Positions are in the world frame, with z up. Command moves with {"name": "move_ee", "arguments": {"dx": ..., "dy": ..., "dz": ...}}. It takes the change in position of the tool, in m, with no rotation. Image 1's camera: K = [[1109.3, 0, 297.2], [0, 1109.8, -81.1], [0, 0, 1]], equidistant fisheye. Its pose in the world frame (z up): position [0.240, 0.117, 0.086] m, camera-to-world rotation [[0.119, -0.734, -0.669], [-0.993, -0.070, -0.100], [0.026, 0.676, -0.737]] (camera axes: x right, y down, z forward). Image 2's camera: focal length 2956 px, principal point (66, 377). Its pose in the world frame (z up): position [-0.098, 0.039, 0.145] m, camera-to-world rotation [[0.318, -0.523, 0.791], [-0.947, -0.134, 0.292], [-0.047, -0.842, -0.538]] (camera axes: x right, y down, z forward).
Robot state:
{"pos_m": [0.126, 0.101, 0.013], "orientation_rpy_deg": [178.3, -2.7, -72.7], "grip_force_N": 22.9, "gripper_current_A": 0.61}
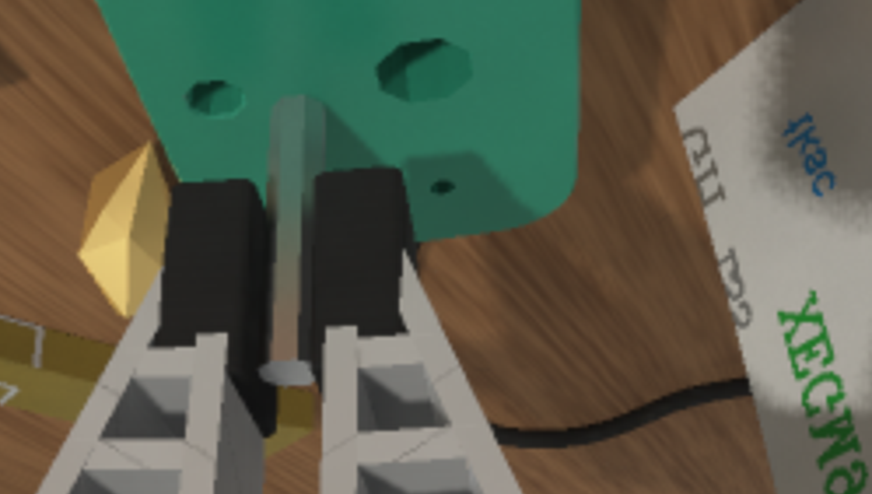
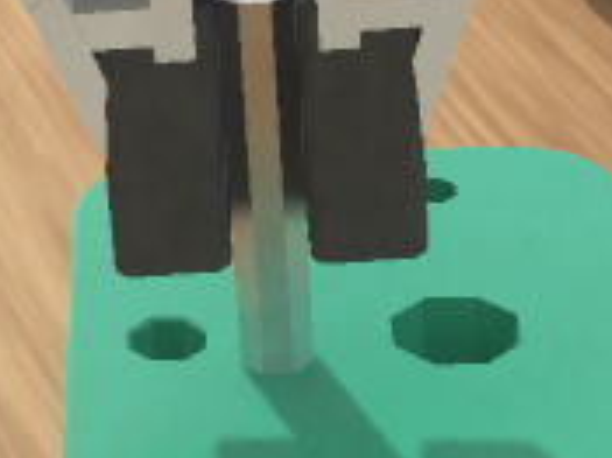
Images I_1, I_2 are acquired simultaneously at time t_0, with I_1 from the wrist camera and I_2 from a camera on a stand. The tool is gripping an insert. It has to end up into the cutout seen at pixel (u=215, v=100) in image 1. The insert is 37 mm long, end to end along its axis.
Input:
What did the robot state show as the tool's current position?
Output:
[0.126, 0.101, 0.013]
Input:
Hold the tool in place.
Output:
{"name": "move_ee", "arguments": {"dx": 0.000, "dy": 0.000, "dz": 0.000}}
